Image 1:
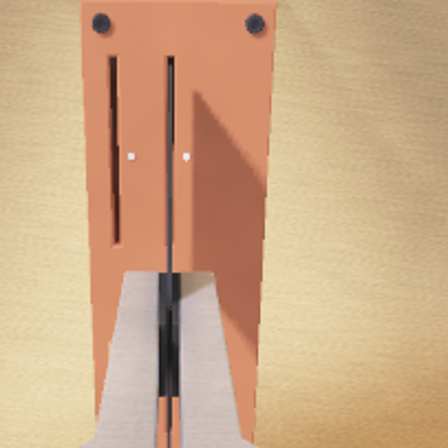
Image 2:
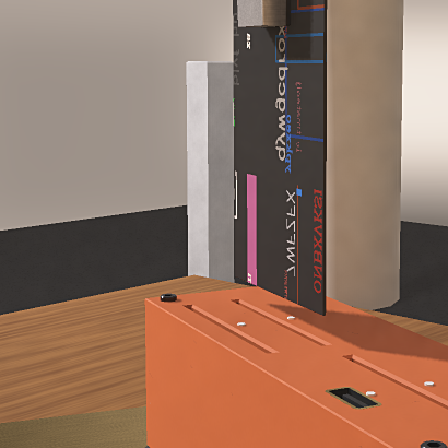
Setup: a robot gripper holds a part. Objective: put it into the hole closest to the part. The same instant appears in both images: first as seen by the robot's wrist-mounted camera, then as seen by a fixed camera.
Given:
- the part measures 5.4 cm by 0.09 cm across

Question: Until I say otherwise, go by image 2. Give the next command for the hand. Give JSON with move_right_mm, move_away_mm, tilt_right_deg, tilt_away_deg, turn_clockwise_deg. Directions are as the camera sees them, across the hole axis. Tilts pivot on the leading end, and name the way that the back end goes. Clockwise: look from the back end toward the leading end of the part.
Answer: {"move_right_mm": 0.1, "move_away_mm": -0.4, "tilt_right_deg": 0, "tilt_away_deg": 0, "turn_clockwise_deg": 0}
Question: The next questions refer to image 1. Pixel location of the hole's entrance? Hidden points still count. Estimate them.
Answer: (170, 156)
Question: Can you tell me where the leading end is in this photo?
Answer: (170, 164)
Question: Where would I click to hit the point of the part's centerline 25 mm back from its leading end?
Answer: (170, 201)
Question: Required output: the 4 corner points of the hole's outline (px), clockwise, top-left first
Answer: (167, 59), (174, 59), (173, 244), (166, 244)
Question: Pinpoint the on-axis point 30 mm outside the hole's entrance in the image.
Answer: (170, 199)
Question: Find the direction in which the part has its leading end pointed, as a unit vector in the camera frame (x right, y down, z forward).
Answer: [0.00, -0.42, 0.91]
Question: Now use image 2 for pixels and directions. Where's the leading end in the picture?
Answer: (276, 294)
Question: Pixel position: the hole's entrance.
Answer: (276, 320)
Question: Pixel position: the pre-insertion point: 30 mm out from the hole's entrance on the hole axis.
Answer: (277, 213)
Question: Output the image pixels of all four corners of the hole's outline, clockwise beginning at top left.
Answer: (233, 300), (239, 300), (327, 343), (321, 344)
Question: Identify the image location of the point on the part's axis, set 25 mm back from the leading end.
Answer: (276, 204)
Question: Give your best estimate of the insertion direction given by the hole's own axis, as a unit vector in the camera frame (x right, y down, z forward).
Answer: [0.00, 0.99, 0.11]
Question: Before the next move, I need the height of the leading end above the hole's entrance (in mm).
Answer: 7
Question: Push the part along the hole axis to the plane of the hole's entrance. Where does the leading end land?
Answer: (276, 320)
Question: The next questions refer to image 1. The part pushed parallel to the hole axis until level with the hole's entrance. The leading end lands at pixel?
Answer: (170, 155)
